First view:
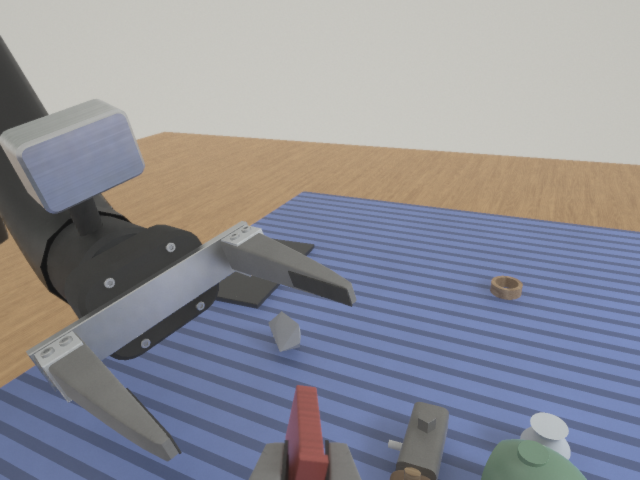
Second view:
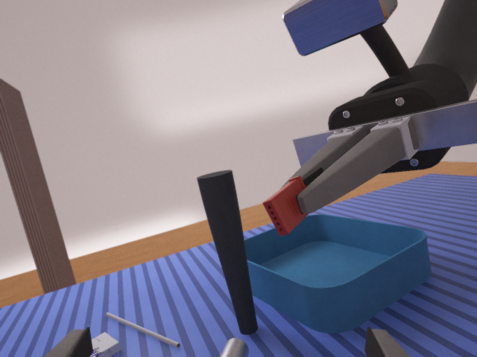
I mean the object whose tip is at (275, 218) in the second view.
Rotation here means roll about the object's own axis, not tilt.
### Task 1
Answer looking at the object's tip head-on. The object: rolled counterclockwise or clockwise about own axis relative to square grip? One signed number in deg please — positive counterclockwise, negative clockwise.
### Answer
11
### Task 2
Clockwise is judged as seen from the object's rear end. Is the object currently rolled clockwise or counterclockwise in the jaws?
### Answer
clockwise
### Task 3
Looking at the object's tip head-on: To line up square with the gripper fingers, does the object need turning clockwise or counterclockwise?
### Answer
clockwise
